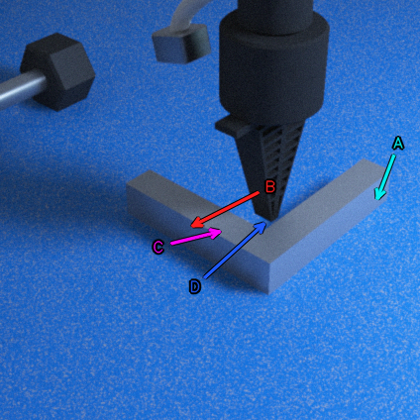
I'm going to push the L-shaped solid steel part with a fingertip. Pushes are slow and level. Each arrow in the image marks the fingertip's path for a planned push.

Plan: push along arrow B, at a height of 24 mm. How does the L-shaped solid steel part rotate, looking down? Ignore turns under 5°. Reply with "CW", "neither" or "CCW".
CCW
